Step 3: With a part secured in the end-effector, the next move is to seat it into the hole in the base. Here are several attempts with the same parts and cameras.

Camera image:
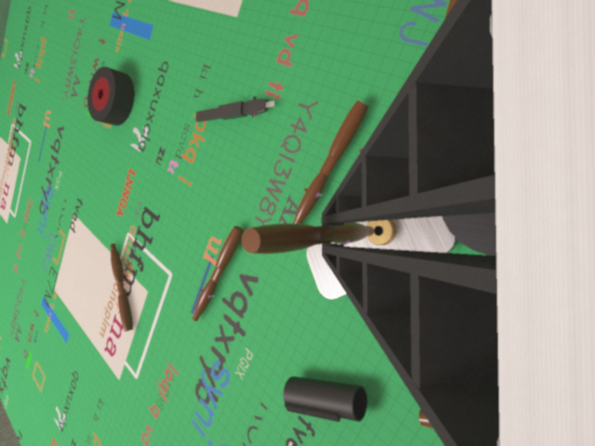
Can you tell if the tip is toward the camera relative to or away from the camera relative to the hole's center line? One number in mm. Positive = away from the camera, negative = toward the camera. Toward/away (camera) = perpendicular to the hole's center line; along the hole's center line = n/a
-3
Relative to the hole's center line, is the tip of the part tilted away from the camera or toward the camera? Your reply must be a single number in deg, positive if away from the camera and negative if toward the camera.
+0.3
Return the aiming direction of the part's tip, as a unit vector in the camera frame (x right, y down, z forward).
[0.59, -0.02, 0.81]
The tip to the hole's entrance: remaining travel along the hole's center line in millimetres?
18 mm

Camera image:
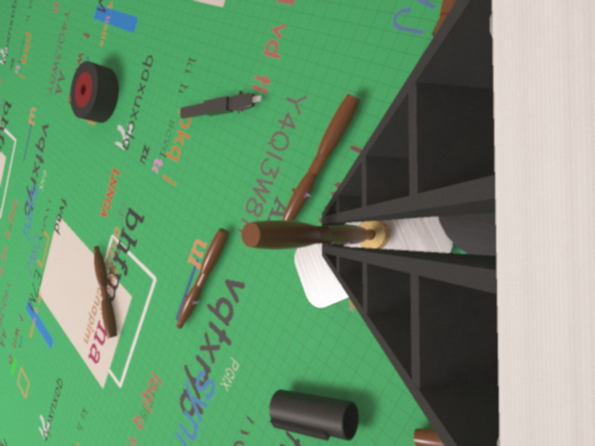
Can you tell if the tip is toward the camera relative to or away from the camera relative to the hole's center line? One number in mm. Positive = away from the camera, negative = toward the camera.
0
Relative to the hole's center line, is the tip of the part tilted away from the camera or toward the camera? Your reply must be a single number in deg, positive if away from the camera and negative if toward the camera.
+0.1
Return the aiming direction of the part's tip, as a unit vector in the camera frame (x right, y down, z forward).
[0.59, 0.02, 0.81]
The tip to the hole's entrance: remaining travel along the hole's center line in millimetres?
1 mm

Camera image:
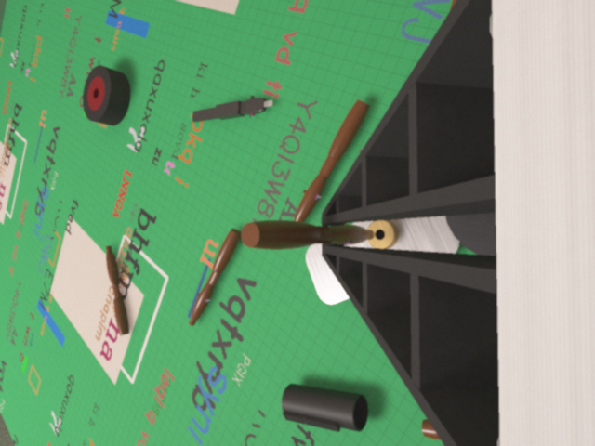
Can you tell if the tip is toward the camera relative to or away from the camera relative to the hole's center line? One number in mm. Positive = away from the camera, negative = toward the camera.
0
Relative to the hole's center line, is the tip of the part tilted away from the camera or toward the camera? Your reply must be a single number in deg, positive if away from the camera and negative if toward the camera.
0.0
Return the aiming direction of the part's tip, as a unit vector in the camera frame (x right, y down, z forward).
[0.59, 0.02, 0.80]
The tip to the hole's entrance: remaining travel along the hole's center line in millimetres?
12 mm

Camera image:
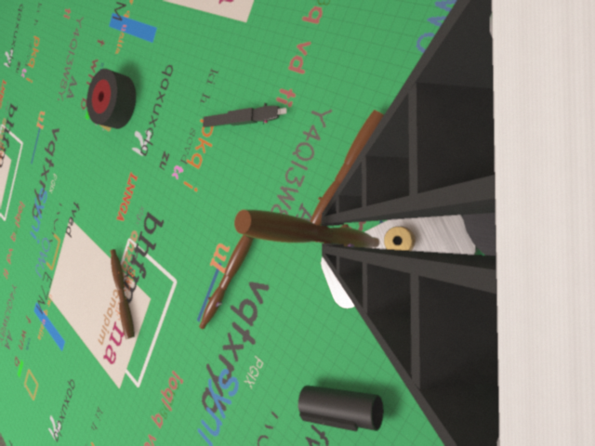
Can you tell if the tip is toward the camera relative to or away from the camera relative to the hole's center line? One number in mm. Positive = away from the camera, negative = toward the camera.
+2
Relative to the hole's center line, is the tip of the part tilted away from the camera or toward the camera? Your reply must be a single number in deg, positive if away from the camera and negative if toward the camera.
-6.3
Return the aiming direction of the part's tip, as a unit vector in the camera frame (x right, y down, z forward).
[0.65, 0.11, 0.75]
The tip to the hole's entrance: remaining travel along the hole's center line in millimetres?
25 mm

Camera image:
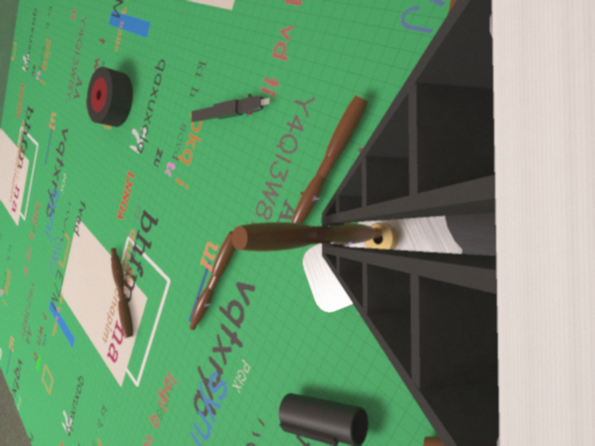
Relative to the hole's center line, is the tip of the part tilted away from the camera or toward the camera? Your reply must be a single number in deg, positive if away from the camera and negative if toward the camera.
-3.2
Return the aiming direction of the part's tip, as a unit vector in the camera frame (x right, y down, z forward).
[0.67, 0.00, 0.74]
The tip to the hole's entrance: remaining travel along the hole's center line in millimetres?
1 mm

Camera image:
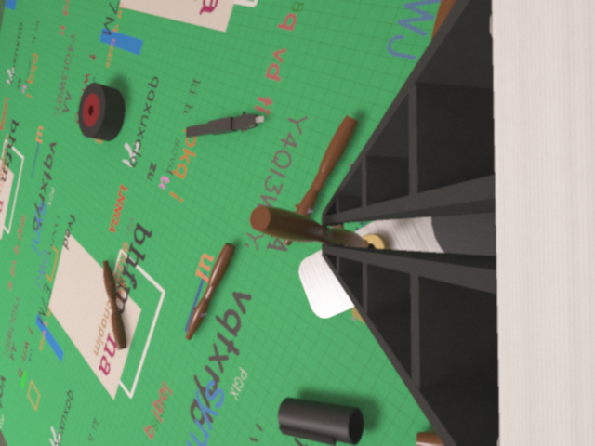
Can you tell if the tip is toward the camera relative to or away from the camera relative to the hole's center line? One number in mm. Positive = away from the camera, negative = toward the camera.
-2
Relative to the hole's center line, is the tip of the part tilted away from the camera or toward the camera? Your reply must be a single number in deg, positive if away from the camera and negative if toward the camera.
+4.8
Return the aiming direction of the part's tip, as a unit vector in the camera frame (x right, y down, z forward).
[0.53, 0.13, 0.84]
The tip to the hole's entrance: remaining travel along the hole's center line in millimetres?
12 mm

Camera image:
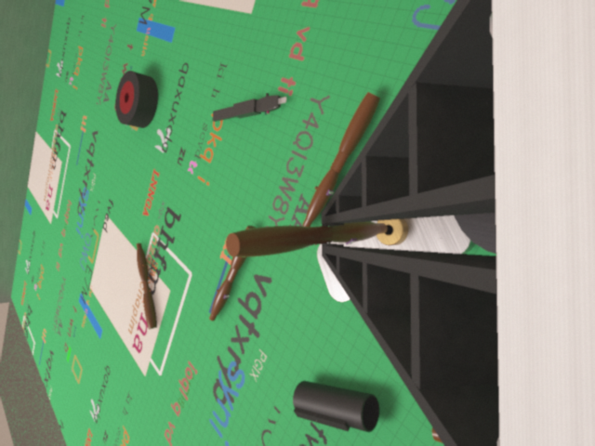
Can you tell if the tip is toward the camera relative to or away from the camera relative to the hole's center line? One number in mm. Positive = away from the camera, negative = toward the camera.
-2
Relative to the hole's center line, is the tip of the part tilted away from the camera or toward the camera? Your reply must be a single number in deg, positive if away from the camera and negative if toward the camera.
-4.2
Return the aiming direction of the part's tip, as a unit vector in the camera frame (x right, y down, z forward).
[0.73, -0.06, 0.68]
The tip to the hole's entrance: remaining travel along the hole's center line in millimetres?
10 mm

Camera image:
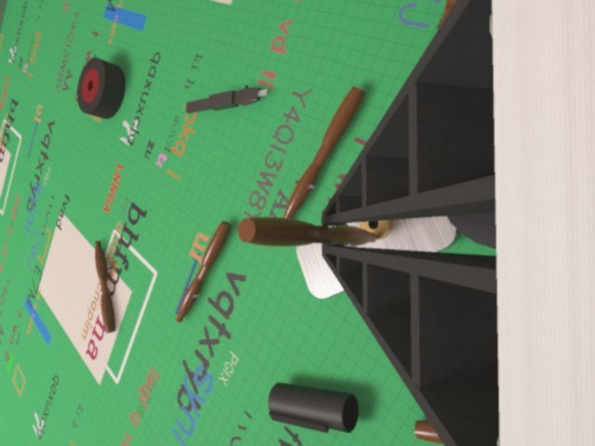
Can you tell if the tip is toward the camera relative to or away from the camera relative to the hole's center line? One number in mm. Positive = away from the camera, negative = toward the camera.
-1
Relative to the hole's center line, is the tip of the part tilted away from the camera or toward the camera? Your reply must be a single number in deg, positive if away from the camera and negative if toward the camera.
-2.1
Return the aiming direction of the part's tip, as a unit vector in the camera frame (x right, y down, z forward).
[0.62, 0.05, 0.78]
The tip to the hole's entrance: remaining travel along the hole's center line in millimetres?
2 mm
